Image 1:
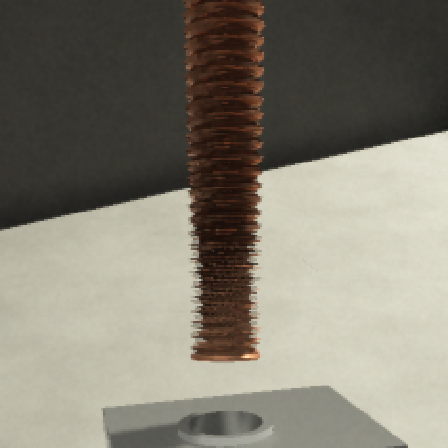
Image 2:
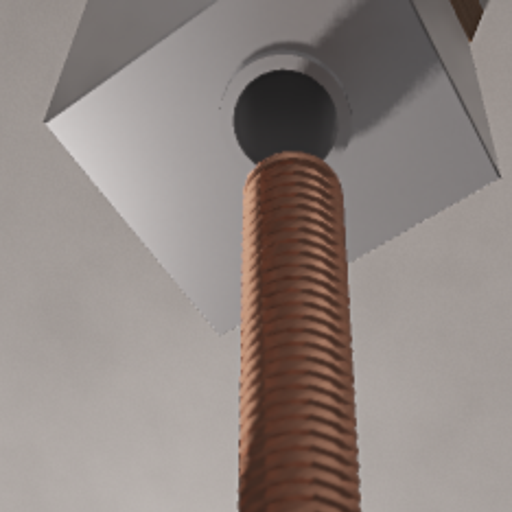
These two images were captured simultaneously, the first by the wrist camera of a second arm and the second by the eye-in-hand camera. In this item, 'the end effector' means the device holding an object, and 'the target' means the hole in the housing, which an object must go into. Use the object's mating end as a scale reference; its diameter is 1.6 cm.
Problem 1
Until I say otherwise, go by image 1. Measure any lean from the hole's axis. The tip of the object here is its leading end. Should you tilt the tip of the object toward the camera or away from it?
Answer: away
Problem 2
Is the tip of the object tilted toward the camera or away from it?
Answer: toward
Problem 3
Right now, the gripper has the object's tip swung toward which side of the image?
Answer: Left
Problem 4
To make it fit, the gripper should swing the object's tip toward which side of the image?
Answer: Right
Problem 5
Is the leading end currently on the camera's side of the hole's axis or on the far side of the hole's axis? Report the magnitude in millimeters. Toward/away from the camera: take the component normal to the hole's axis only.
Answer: 5 mm to the far side
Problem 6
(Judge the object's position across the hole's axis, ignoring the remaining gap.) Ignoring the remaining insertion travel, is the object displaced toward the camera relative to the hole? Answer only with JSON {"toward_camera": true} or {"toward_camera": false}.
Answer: {"toward_camera": false}
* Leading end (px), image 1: (225, 359)
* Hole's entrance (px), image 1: (225, 422)
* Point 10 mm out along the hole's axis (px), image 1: (223, 377)
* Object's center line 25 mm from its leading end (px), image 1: (225, 236)
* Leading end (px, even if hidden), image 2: (293, 194)
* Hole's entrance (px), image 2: (285, 124)
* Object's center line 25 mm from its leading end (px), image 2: (295, 303)
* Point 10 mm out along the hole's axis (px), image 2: (284, 153)
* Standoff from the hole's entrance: 13 mm
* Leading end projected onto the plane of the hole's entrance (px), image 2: (294, 156)
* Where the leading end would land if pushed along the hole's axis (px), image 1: (227, 415)
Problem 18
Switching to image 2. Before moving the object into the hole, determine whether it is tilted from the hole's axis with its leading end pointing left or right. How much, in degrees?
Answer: 2° left
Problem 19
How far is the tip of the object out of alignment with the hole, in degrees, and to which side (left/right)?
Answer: 2 degrees, left
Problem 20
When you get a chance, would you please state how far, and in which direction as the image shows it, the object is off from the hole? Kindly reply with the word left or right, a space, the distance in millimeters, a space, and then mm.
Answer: right 2 mm
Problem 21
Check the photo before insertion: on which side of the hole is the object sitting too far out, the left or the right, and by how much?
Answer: The right, 2 mm
